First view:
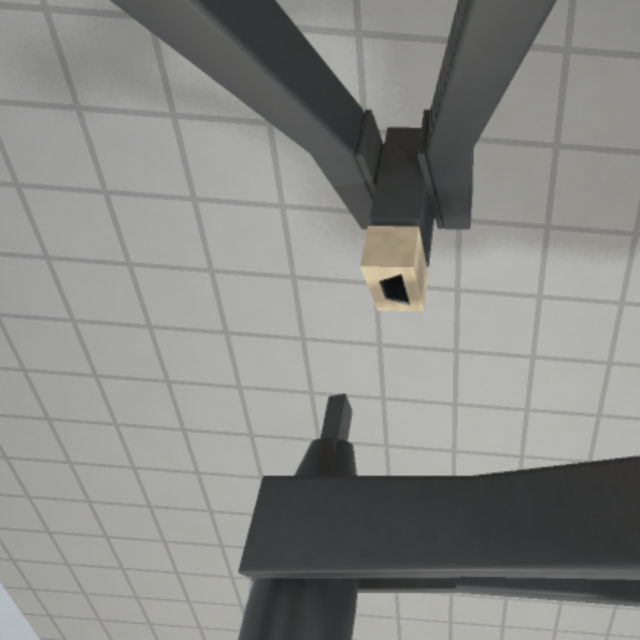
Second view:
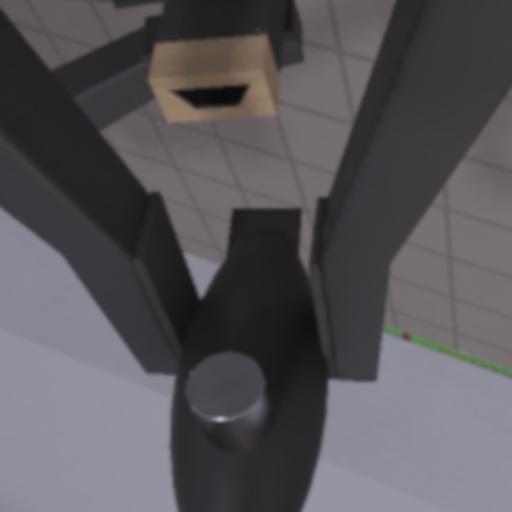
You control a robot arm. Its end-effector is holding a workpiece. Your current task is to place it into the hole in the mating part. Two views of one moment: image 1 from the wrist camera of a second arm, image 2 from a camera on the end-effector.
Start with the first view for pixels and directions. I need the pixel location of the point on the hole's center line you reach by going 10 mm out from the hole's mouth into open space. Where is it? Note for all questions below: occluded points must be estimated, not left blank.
(384, 354)
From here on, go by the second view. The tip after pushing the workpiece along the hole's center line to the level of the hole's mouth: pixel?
(276, 131)
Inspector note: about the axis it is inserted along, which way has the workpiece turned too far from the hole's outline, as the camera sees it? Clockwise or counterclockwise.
clockwise
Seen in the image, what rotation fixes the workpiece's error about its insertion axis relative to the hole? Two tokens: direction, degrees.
anticlockwise 5
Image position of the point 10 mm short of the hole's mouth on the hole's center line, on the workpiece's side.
(205, 153)
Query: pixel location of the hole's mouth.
(214, 97)
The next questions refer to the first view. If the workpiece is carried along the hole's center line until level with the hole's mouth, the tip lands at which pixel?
(358, 308)
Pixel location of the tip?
(340, 401)
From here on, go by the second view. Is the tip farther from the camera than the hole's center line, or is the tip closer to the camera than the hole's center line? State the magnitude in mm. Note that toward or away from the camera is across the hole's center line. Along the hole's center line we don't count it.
4 mm farther
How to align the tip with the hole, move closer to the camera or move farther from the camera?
Closer
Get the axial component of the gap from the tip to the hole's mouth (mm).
15
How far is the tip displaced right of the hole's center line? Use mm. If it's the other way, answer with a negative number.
9
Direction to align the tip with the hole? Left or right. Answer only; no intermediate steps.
Left
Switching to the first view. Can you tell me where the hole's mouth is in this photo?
(394, 290)
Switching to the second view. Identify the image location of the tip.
(268, 213)
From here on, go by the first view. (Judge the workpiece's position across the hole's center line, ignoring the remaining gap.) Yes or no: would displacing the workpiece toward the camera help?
Yes
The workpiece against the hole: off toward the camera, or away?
away
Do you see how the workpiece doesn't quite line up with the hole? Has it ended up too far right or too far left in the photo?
It's ended up too far left.
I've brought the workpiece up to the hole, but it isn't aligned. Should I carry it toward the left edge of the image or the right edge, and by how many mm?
The right edge, 5 mm
